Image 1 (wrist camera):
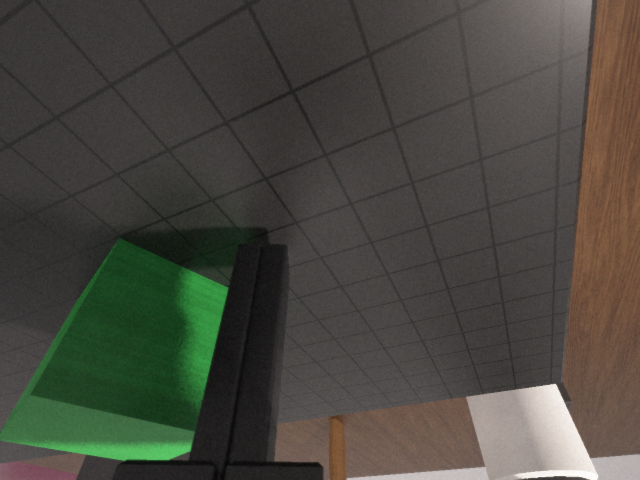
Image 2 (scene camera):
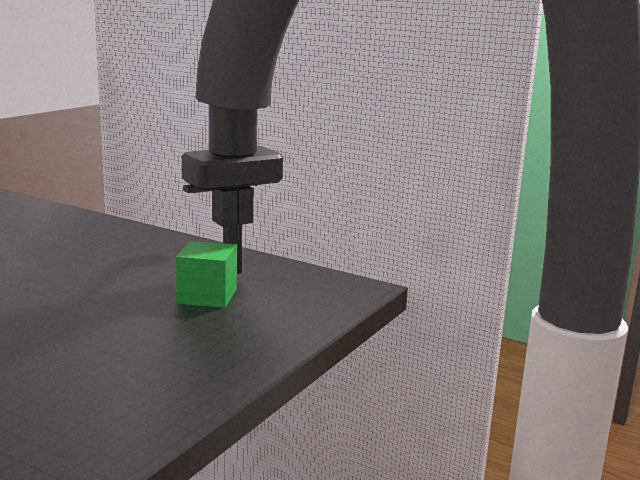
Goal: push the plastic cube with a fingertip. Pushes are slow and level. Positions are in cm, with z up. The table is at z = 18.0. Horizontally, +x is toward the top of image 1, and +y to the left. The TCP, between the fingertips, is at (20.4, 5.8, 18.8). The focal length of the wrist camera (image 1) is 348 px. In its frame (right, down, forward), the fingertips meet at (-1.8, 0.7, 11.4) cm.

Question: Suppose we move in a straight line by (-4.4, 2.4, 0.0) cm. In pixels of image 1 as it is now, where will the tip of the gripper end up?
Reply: (219, 330)

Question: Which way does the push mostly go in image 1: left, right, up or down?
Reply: down

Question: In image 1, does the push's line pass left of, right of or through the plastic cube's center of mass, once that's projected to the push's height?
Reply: Right of it

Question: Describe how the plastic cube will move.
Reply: It slides, and turns clockwise by about 35° (seen from above).
